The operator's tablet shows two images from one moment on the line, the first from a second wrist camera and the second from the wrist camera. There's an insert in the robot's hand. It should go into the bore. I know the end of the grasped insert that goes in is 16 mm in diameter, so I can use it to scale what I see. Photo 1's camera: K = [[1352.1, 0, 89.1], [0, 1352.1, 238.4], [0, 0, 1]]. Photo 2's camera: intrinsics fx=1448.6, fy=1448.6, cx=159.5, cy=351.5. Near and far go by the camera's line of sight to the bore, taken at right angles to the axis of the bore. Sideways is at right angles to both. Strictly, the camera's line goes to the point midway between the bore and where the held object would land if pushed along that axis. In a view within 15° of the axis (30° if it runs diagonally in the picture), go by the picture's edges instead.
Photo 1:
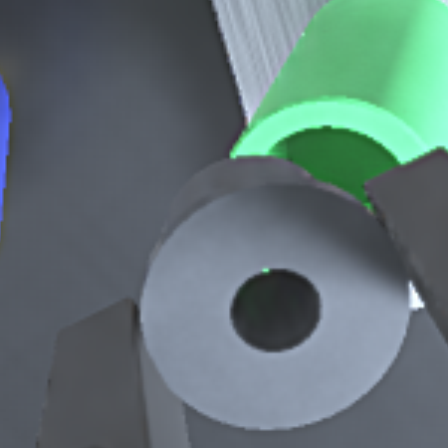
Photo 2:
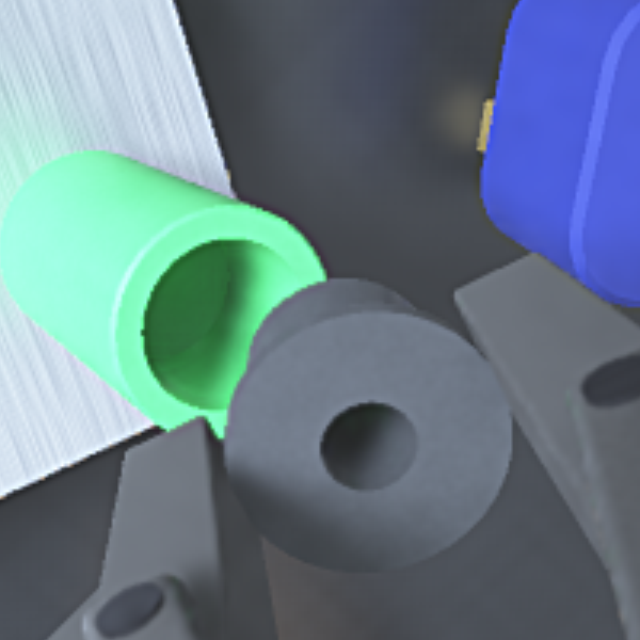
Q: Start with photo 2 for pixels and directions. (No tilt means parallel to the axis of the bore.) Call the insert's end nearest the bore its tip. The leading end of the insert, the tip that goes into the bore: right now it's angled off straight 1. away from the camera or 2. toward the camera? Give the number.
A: 1
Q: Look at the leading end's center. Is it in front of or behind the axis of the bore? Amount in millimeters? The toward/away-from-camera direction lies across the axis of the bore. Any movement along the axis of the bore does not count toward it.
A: behind, 5.3 mm
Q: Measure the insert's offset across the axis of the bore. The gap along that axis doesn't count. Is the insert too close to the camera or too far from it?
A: Too far
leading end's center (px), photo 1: (249, 238)
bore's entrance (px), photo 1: (331, 203)
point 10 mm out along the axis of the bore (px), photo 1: (312, 248)
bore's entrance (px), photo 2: (225, 325)
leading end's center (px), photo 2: (340, 367)
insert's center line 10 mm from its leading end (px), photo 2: (357, 414)
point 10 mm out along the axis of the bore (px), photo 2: (271, 353)
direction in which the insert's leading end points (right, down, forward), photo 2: [-0.02, -0.37, 0.93]
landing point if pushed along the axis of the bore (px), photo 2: (279, 332)
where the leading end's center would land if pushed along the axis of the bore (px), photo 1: (276, 184)
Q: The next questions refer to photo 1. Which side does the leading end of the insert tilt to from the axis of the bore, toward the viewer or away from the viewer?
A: away
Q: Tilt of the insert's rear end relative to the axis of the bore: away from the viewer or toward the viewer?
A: toward
